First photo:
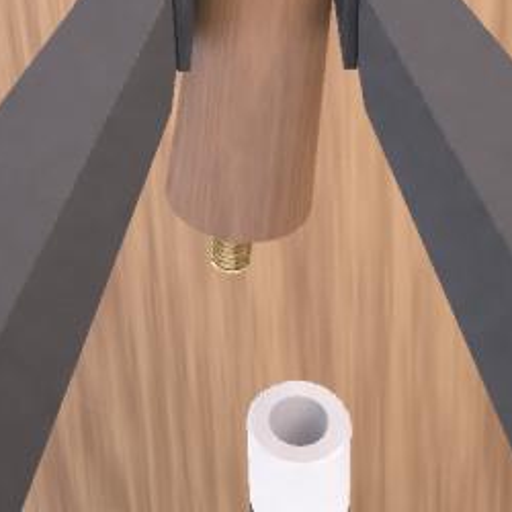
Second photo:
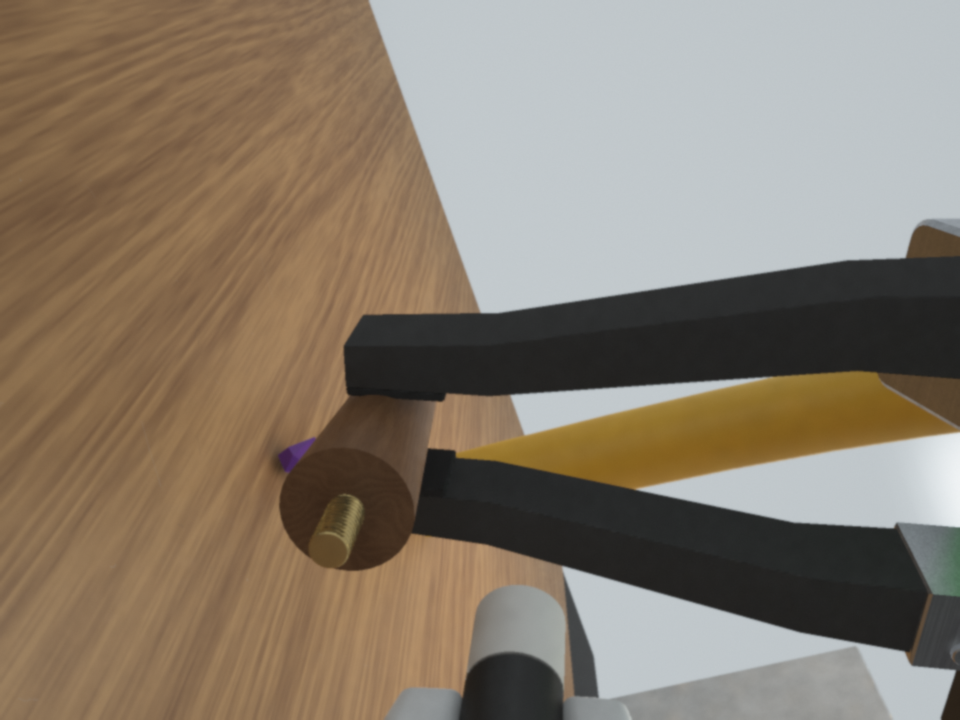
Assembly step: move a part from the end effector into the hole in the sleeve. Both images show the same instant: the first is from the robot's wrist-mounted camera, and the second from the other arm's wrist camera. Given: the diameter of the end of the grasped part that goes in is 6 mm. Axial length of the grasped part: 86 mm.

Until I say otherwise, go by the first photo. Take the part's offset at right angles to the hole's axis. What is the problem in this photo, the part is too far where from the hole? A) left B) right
A
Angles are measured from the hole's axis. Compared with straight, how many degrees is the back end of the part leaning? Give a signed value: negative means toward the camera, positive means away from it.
+1.7°
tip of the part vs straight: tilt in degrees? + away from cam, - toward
-1.7°
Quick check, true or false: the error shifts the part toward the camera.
False
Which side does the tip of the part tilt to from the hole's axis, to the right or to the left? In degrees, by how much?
Left, 7.7°
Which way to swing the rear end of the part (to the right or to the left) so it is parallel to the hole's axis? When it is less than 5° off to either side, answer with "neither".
Left
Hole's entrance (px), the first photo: [298, 420]
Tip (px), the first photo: [229, 260]
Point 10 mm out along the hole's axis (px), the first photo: [298, 360]
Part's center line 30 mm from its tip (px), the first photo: [252, 85]
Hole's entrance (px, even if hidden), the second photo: [520, 618]
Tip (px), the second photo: [328, 551]
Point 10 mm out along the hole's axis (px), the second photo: [524, 573]
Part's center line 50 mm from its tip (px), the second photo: [388, 419]
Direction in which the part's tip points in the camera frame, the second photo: [-0.07, 0.31, -0.95]
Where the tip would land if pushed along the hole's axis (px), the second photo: [327, 553]
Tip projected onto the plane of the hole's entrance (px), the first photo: [229, 263]
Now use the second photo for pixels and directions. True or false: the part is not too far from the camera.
True
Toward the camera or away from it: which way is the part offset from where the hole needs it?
Toward
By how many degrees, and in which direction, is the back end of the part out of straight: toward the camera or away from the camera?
7.9°, away from the camera
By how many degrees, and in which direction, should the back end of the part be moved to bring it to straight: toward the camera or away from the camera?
7.9°, toward the camera
